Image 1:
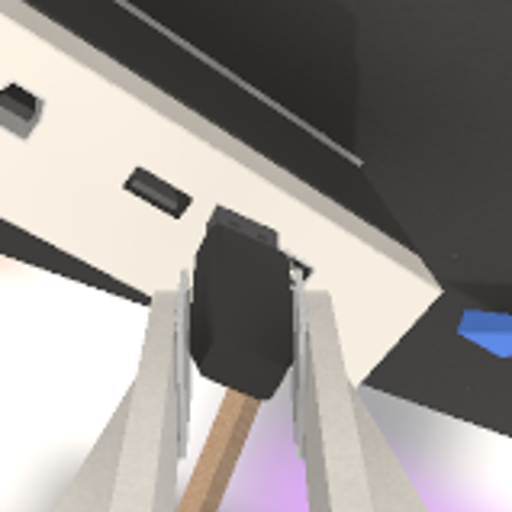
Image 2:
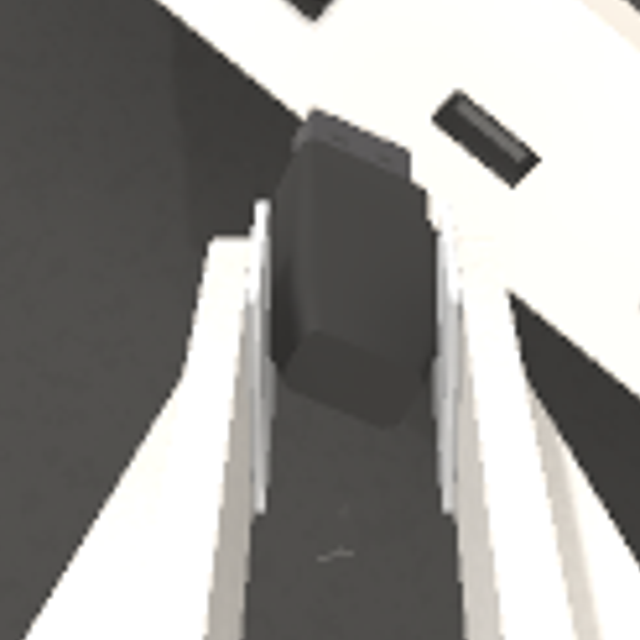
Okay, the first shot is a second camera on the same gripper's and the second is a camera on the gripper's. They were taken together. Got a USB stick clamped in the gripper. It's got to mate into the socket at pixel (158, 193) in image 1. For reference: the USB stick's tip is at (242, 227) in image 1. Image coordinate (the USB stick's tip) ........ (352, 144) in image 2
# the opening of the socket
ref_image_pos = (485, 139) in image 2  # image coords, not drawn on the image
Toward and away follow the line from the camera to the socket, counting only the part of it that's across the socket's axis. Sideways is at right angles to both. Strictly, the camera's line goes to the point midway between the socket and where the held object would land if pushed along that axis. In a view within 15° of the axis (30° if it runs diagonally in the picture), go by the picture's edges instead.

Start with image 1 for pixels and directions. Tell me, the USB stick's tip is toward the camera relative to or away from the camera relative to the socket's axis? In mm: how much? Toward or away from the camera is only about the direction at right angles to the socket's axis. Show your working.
Image 1: leading end at (242, 227), socket at (158, 193)
Image 2: leading end at (352, 144), socket at (485, 139)
Let g be the gap along the axis, d the offset away from image 1's camera, and s the offset to the right in image 1
s ≈ 11.9 mm
In image 1 it looks 9.9 mm out along the axis: 0.47 g + 0.88 d - 0.06 s = 9.9
In image 2 it looks 5.7 mm out along the axis: 0.36 g - 0.77 d + 0.53 s = 5.7
Solving: g = 11.3 mm, d = 6.1 mm
Final answer: away, 6.1 mm
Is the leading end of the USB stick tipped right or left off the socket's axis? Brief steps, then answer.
Leading end at (242, 227)
30 mm back along its center line: (242, 311)
If it were straight, that would be at (282, 322)
The difference has a component of 34.3 px left
At about 6.68 px/mm, that's 34.3 / 6.68 = 5.1 mm
Its rear end leans asin(5.1 / 30) = 10° that way, so its leading end points right
Final answer: right
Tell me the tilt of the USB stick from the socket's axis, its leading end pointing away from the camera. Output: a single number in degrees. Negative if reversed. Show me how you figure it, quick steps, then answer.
Leading end at (242, 227)
30 mm back along its center line: (242, 311)
If it were straight, that would be at (282, 322)
The difference has a component of 22.0 px toward the camera
At about 5.4 px/mm, that's 22.0 / 5.4 = 4.1 mm
Its rear end leans asin(4.1 / 30) = 8° that way, so its leading end points away from the camera
Final answer: +8
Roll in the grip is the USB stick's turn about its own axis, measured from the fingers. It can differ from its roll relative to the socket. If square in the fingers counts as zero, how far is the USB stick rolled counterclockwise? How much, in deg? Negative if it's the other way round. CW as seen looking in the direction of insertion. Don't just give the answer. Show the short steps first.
Across its leading end, its midline runs from (211, 213) to (272, 241)
Square in the fingers, that would run from (208, 227) to (276, 227)
So it's rolled about 26° clockwise
Final answer: -26
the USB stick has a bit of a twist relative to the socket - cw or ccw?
ccw
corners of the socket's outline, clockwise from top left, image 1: (138, 164), (194, 198), (178, 220), (121, 187)
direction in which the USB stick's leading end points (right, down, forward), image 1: [0.00, -0.43, 0.90]
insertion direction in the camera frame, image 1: [-0.20, -0.49, 0.85]
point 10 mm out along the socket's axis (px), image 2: (473, 170)
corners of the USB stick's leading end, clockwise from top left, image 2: (311, 104), (411, 149), (392, 182), (294, 138)
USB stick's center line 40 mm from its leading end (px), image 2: (352, 338)
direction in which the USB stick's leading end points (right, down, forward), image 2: [0.00, -0.43, 0.90]
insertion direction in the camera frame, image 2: [0.20, -0.34, 0.92]
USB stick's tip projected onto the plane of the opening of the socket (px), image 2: (372, 110)
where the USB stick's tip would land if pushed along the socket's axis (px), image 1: (229, 198)
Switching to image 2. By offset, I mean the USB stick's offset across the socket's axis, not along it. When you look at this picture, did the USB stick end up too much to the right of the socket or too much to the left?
left
